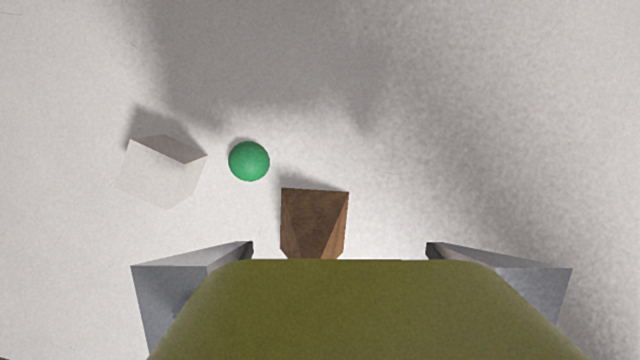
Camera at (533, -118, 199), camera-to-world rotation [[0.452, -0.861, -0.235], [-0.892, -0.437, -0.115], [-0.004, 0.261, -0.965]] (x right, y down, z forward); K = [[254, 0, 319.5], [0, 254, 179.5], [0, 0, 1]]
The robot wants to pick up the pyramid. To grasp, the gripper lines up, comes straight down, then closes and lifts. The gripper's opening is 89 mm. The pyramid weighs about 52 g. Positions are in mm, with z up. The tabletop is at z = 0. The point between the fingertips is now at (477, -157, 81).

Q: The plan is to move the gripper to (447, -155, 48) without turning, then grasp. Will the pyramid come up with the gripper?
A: Yes

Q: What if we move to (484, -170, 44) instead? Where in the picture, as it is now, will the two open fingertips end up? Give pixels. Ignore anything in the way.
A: (291, 216) and (425, 217)

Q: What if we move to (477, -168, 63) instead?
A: (277, 238) and (428, 239)
